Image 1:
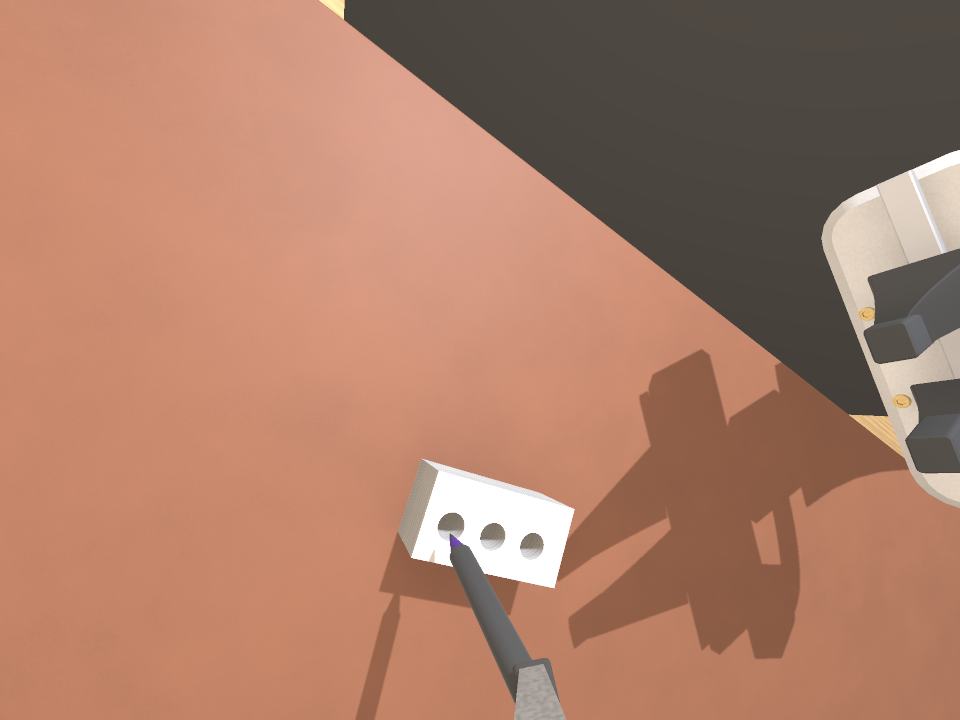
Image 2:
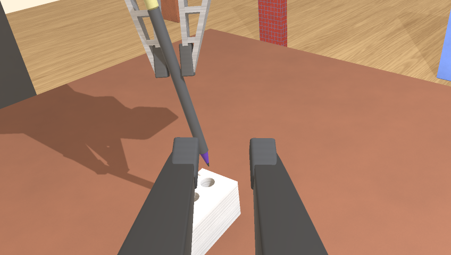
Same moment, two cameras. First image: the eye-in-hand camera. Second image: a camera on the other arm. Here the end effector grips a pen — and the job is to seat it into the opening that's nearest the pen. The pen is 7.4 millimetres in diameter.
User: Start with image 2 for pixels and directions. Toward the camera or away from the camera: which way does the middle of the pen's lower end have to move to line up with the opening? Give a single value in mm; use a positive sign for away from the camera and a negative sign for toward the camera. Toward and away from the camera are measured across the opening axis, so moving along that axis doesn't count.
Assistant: -2.9
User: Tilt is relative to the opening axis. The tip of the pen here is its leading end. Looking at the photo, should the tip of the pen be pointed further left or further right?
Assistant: It should be pointed further left.
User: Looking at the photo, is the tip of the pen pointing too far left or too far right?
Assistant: It's pointing too far right.
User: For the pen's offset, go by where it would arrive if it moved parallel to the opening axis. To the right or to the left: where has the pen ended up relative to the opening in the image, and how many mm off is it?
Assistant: To the right, 2.6 mm
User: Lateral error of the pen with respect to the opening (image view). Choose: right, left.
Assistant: Right
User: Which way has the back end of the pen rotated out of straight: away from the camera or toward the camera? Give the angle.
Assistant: Away from the camera, 5°
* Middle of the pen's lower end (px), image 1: (450, 534)
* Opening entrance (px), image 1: (451, 526)
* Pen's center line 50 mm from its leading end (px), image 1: (502, 638)
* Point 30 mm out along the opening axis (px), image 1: (477, 554)
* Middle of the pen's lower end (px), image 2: (208, 166)
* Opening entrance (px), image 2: (207, 182)
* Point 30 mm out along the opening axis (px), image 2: (202, 148)
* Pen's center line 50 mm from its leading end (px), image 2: (187, 105)
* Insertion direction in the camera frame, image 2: [0.09, 0.85, 0.53]
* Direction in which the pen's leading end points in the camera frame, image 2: [0.26, 0.85, 0.45]
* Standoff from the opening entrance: 12.0 mm
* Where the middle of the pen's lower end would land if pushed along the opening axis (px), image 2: (210, 179)
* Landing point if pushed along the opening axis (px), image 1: (441, 524)
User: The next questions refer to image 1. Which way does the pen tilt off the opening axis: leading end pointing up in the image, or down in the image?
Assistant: Up
